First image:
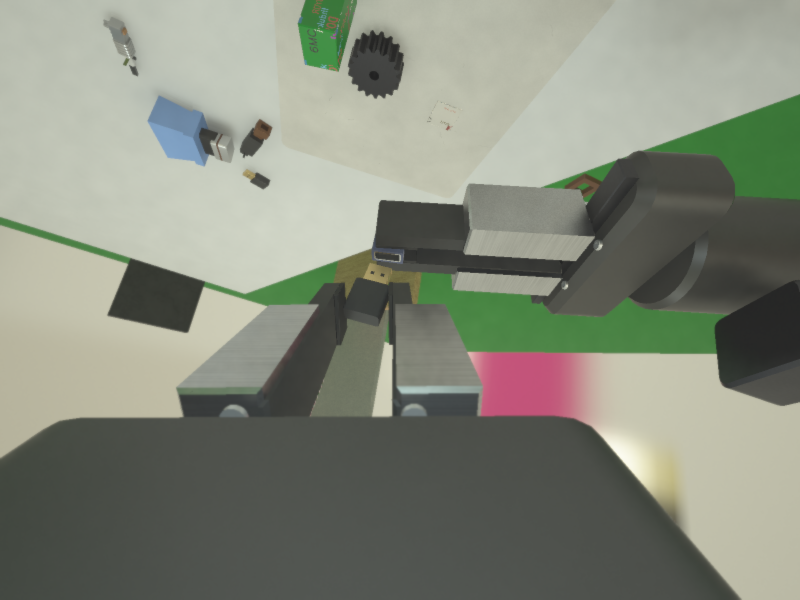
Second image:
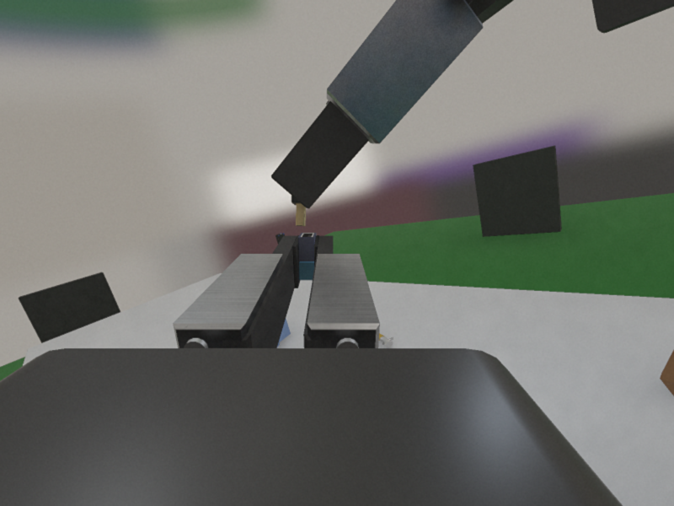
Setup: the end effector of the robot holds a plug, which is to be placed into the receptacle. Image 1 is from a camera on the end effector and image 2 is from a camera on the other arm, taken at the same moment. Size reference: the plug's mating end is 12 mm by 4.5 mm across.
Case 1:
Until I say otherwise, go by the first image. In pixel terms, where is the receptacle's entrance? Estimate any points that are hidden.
[387, 256]
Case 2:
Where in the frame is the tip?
[381, 268]
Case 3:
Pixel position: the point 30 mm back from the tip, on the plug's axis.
[361, 315]
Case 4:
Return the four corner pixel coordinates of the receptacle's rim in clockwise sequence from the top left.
[375, 252], [399, 255], [399, 261], [375, 258]
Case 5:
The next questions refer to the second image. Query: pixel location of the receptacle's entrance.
[307, 235]
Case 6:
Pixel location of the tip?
[300, 225]
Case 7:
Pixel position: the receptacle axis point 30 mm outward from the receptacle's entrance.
[306, 179]
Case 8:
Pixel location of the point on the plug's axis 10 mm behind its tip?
[301, 207]
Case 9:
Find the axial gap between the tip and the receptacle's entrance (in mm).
4.7 mm
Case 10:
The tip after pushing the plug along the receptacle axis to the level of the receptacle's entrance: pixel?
[300, 234]
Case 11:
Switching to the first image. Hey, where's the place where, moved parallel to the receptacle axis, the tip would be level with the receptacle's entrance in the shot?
[382, 260]
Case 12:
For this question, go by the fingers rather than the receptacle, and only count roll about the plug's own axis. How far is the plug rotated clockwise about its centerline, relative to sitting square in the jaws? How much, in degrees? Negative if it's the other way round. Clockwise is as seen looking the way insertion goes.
1
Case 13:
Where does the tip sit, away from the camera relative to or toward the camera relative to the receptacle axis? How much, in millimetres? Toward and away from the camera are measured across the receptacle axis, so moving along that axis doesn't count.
Away, 4.3 mm
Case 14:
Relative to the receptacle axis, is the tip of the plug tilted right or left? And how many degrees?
Right, 9°
